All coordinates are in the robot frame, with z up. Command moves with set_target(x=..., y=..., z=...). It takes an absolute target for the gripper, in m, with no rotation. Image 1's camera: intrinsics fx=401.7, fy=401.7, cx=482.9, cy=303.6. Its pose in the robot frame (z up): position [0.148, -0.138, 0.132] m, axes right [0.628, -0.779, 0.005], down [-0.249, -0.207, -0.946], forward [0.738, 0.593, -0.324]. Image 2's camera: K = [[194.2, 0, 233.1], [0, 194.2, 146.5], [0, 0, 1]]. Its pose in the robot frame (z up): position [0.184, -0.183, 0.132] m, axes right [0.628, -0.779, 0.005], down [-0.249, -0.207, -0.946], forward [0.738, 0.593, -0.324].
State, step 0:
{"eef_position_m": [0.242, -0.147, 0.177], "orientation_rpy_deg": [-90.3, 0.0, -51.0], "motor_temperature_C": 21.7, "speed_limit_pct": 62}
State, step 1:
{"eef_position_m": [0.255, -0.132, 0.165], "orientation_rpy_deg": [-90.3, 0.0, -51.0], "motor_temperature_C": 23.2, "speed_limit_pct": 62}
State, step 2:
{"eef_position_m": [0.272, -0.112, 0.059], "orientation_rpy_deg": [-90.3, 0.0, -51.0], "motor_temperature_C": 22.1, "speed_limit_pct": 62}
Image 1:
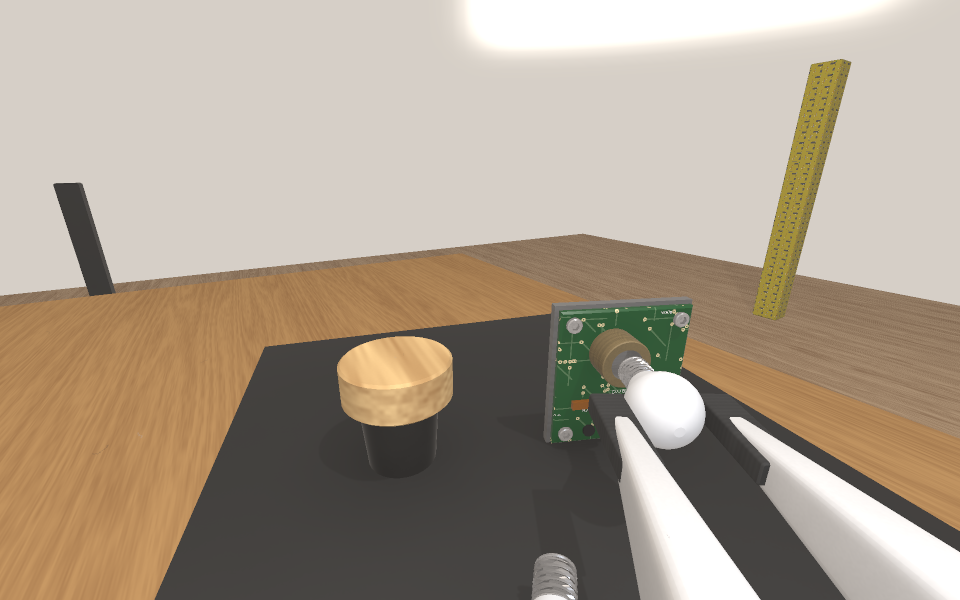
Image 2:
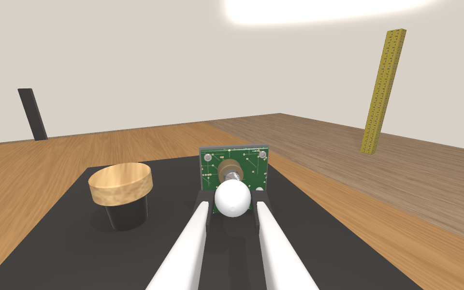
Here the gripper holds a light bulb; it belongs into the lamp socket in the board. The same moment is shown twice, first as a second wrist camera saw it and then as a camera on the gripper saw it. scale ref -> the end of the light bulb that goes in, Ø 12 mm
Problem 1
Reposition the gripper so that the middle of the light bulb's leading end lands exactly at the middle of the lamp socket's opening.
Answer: set_target(x=0.274, y=-0.109, z=0.059)
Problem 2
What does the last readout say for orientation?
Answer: [-90.3, 0.0, -51.0]
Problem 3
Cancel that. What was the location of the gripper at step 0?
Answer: [0.242, -0.147, 0.177]
